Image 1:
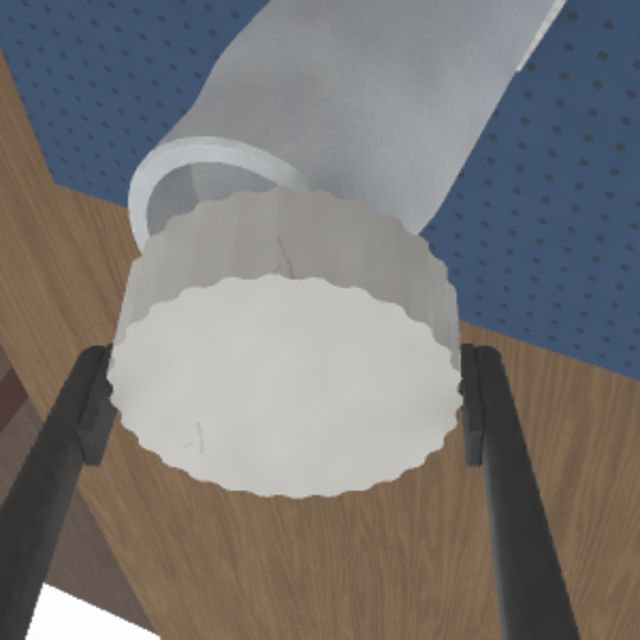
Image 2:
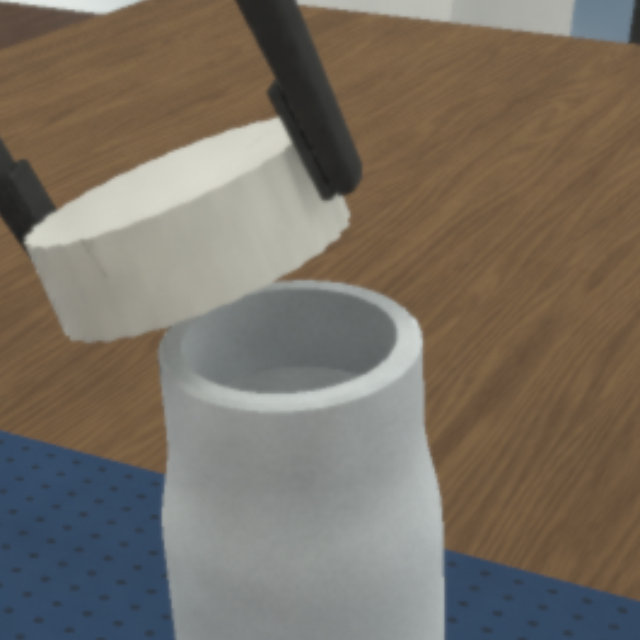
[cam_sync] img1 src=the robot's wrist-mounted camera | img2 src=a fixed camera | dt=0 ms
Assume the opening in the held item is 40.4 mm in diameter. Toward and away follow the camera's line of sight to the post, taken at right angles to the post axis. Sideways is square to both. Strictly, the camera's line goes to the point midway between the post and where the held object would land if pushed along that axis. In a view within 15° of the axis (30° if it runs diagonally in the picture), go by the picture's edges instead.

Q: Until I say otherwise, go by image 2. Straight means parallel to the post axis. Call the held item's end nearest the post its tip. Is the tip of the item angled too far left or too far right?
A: Too far right

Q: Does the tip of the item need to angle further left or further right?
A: Further left

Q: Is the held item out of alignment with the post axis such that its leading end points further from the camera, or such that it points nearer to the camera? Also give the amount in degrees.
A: nearer, 12°

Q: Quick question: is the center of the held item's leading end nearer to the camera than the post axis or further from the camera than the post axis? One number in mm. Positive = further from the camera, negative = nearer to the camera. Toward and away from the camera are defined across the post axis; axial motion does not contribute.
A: 5

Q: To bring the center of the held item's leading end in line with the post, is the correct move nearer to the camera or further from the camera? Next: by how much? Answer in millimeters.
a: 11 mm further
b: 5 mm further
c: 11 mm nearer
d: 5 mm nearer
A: d
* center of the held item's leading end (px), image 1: x=293, y=315
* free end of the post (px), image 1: x=243, y=255
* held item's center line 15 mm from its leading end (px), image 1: x=287, y=400
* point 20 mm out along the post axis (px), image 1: x=178, y=343
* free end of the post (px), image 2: x=287, y=338
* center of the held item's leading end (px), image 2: x=205, y=272
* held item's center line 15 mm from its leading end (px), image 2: x=166, y=181
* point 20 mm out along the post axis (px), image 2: x=279, y=216
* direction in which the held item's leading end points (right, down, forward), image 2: [0.40, 0.88, 0.25]
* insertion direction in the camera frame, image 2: [0.13, 0.86, 0.50]
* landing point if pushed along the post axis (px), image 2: x=210, y=328
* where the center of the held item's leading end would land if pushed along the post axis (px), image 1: x=320, y=273

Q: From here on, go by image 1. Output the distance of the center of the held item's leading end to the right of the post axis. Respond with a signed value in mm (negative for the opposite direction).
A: 11

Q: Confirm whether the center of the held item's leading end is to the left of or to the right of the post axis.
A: right

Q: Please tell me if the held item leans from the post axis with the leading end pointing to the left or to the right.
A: left

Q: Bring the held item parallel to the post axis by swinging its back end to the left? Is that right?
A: yes

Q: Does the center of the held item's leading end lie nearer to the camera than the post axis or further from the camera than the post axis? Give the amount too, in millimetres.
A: nearer, 6 mm

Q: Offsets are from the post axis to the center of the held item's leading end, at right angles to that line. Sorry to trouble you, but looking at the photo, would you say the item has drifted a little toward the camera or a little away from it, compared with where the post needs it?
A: toward
